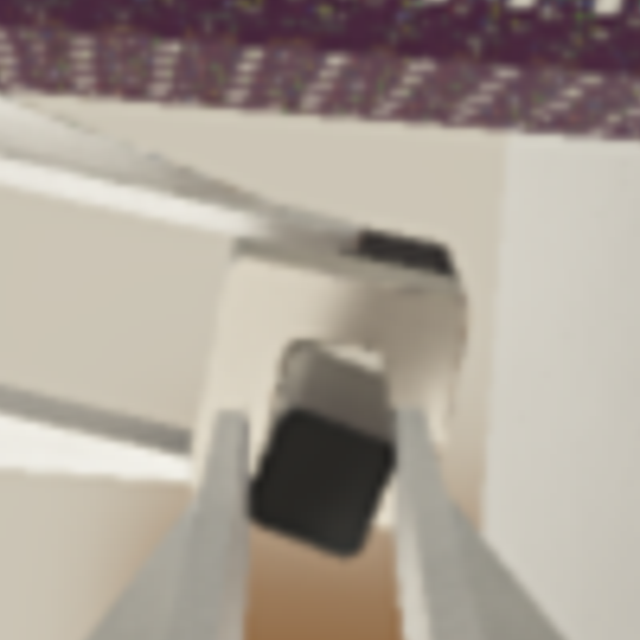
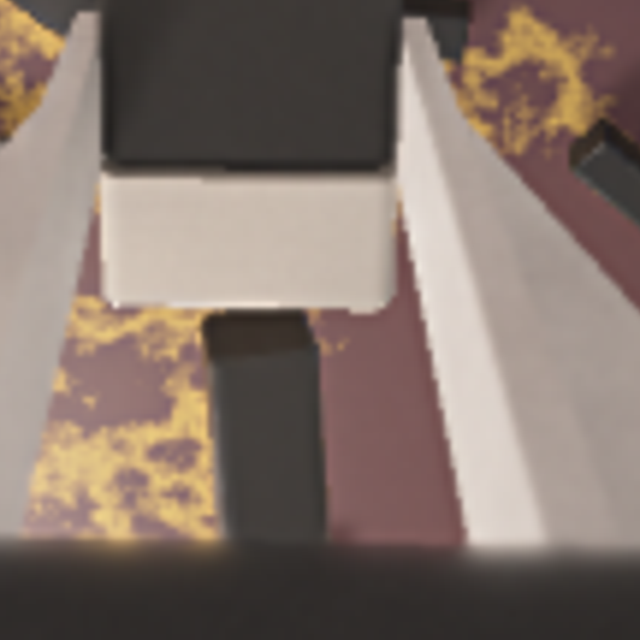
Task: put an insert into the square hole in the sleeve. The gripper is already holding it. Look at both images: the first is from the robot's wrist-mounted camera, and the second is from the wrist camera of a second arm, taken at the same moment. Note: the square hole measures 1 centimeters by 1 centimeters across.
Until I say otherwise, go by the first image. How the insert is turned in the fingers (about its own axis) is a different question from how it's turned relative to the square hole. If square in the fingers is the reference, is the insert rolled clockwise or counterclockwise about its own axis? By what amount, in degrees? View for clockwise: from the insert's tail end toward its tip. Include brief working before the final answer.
Across its tip, its midline runs from (284, 389) to (371, 423)
Square in the fingers, that would run from (281, 407) to (374, 406)
So it's rolled about 22° clockwise
Answer: 22° clockwise
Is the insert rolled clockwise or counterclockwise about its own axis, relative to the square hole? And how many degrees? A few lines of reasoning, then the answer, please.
Across its tip, its midline runs from (284, 389) to (371, 423)
Matched to the square hole, that would run from (281, 397) to (373, 416)
So it's rolled about 10° clockwise
Answer: 10° clockwise
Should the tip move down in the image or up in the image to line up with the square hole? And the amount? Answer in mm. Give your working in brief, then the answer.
Tip at (327, 406), square hole at (328, 396)
Gap along the axis ≈ 8.8 mm
Pushed straight in, it lands at (327, 385)
Its miss has a component of 10.1 px up in the image
Scale that way ≈ 10.28 px/mm
Offset = 10.1 / 10.28 = 1.0 mm
Answer: 1.0 mm down
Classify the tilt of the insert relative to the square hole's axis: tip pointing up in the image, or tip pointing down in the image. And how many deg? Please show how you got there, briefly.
Tip at (327, 406)
30 mm back along its center line: (322, 462)
If it were straight, that would be at (328, 493)
The difference has a component of 30.3 px up in the image
At about 12.5 px/mm, that's 30.3 / 12.5 = 2.4 mm
Its tail end leans asin(2.4 / 30) = 5° that way, so its tip points down in the image
Answer: 5° down
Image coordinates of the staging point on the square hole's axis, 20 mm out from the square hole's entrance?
(328, 447)
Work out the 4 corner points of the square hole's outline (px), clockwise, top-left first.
(286, 335), (390, 355), (369, 456), (266, 435)
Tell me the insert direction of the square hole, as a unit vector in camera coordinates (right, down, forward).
[0.03, -0.19, 0.98]
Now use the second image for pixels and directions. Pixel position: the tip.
(257, 329)
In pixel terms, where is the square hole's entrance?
(248, 238)
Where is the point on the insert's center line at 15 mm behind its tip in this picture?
(268, 479)
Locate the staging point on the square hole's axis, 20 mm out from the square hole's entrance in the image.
(245, 438)
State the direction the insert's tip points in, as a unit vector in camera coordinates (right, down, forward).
[-0.07, -0.95, -0.29]
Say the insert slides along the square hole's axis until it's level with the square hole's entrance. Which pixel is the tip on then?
(259, 240)
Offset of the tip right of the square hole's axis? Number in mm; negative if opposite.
1.0
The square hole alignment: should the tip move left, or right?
Left
